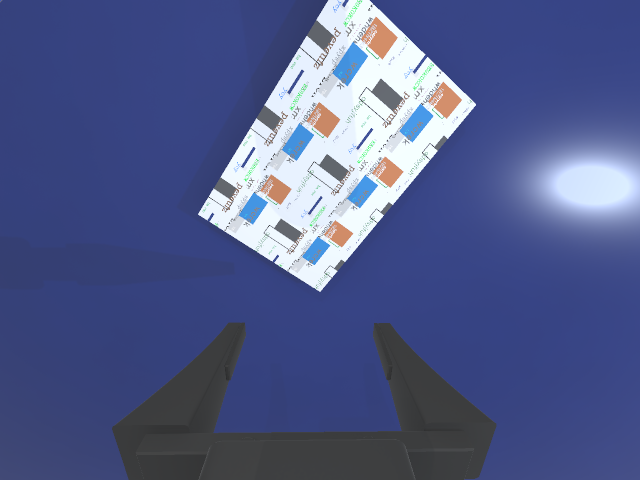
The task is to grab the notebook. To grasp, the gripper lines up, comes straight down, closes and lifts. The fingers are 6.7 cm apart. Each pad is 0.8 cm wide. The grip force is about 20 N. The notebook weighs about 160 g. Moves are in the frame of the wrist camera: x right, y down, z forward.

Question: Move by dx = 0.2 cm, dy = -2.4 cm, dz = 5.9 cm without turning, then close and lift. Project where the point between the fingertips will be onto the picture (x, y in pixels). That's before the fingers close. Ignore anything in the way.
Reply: [315, 269]

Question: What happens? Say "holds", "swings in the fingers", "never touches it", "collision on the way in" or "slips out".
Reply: slips out

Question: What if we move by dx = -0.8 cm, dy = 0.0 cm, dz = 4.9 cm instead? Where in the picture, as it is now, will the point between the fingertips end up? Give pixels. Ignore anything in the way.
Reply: [301, 306]

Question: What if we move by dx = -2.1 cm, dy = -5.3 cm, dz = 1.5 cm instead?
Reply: [273, 228]

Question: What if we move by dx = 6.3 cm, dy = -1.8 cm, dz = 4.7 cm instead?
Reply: [402, 281]

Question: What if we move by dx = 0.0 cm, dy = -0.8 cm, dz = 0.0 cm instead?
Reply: [309, 313]

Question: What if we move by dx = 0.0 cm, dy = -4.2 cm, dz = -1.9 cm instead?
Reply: [308, 249]

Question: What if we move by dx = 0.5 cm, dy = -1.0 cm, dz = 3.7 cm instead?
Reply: [319, 295]

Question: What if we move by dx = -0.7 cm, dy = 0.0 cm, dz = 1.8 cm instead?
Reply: [299, 318]

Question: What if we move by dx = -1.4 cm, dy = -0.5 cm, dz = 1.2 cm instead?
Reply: [286, 313]
